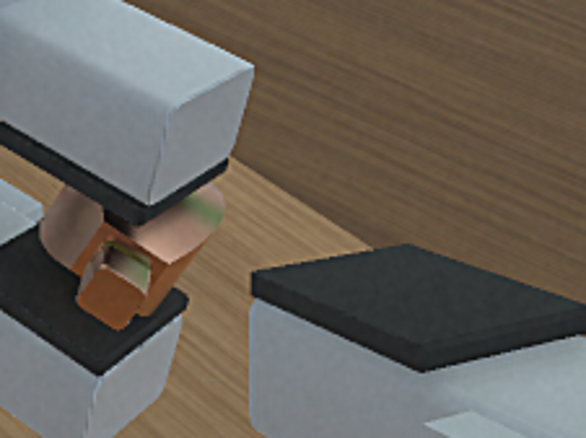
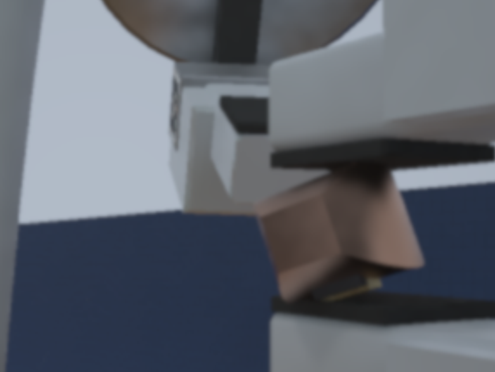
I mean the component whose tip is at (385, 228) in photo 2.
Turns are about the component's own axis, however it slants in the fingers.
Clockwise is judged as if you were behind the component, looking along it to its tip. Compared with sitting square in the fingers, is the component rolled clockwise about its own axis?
no
